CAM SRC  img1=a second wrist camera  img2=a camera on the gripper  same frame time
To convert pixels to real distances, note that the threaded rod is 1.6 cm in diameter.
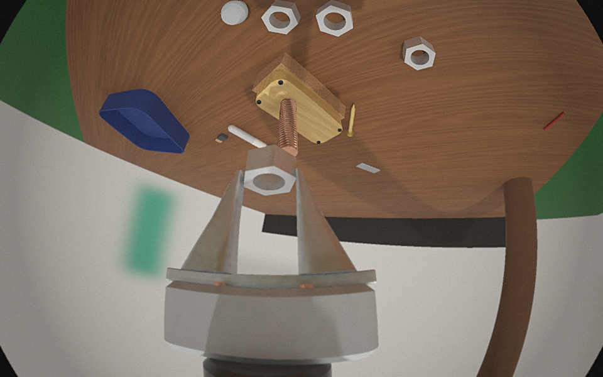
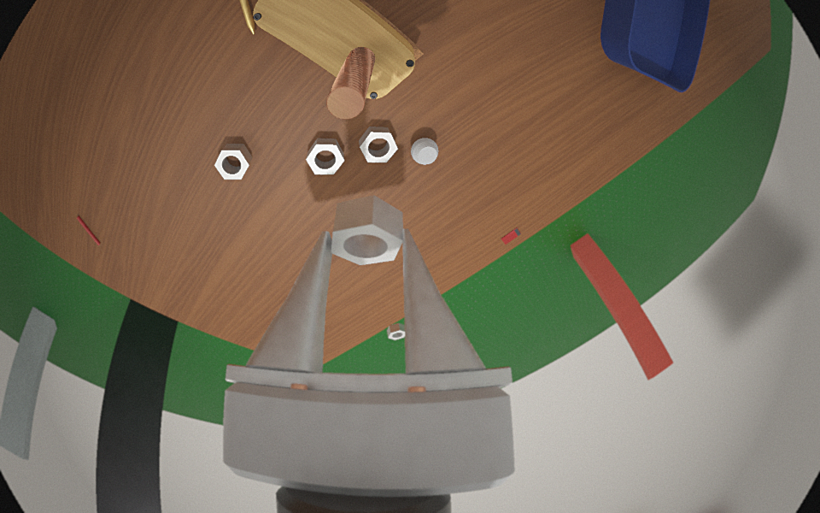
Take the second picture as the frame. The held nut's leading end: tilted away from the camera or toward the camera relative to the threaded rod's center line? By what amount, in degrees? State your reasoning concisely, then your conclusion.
Leading end at (367, 218)
10 mm back along its center line: (365, 239)
If it were straight, that would be at (365, 238)
The difference has a component of 0.6 px away from the camera
At about 1.53 px/mm, that's 0.6 / 1.53 = 0.4 mm
Its tail end leans asin(0.4 / 10) = 2° that way, so its leading end points toward the camera
Answer: toward, 2°

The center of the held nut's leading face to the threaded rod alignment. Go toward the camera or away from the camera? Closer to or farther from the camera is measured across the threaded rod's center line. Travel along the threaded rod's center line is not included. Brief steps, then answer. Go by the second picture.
The second picture: leading end at (367, 218), threaded rod at (344, 104)
The first picture: leading end at (270, 161), threaded rod at (287, 153)
Let g be the gap along the axis, d the offset away from the second picture's camera, and s the offset to the right in the second picture
s ≈ 17.0 mm
In the second picture it looks 40.6 mm out along the axis: 0.48 g + 0.87 d - 0.13 s = 40.6
In the first picture it looks 4.5 mm out along the axis: 0.79 g - 0.59 d - 0.13 s = 4.5
Solving: g = 32.0 mm, d = 31.5 mm
Answer: toward

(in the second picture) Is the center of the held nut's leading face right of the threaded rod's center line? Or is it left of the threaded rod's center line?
right
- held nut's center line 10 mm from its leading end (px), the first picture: (269, 176)
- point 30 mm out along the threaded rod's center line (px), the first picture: (287, 187)
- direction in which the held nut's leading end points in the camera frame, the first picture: [-0.03, -0.88, 0.47]
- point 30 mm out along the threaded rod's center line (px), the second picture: (331, 146)
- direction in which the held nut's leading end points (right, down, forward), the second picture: [-0.03, -0.88, 0.47]
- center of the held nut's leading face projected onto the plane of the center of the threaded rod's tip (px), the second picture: (372, 167)
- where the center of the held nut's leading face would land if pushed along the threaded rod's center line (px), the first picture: (272, 121)
